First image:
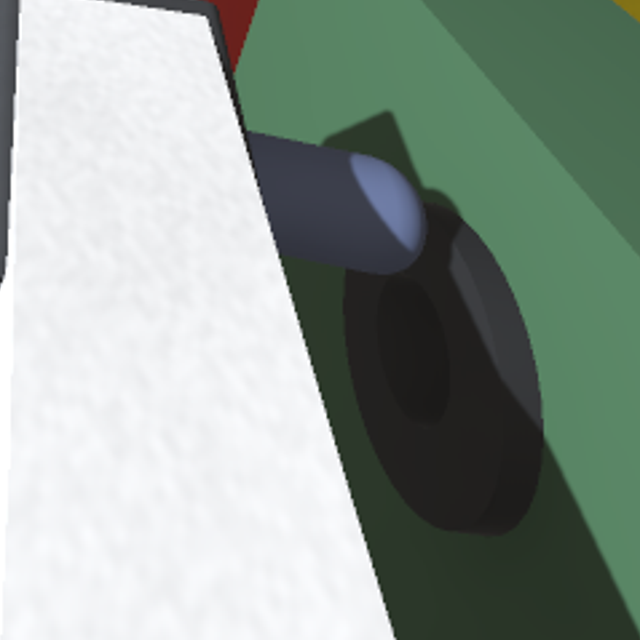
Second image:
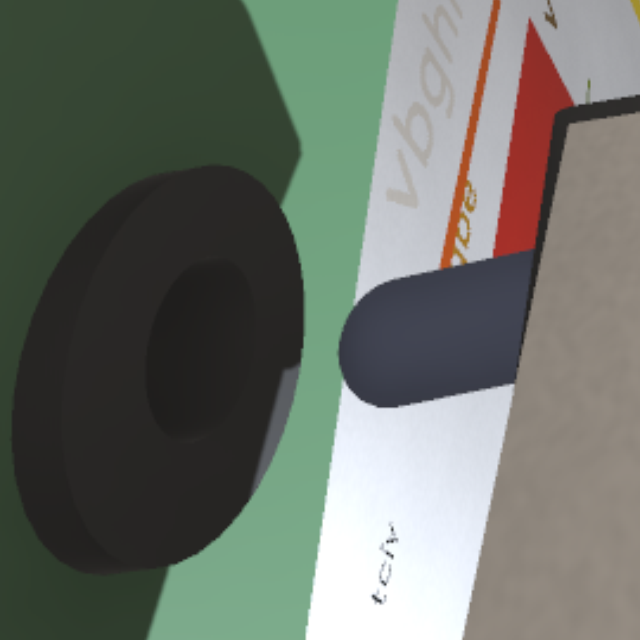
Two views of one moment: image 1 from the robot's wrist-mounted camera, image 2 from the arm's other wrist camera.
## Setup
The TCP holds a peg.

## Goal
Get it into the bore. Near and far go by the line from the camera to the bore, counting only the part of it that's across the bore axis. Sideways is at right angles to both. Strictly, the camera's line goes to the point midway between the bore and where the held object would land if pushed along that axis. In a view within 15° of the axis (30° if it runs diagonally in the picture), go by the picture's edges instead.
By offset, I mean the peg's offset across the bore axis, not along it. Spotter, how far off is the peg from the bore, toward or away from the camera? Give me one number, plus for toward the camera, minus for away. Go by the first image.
+7.0 mm

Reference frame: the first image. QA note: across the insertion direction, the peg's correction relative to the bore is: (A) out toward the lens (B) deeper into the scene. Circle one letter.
B
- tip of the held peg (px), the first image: [417, 222]
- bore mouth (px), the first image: [410, 346]
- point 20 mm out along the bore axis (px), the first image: [146, 309]
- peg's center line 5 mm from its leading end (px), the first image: [349, 208]
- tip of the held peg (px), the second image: [346, 351]
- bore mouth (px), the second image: [205, 344]
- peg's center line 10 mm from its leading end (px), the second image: [491, 320]
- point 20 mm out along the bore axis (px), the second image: [541, 292]
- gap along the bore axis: 2.7 mm
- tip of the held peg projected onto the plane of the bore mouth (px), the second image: [309, 357]
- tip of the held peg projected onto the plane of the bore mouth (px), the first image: [453, 228]
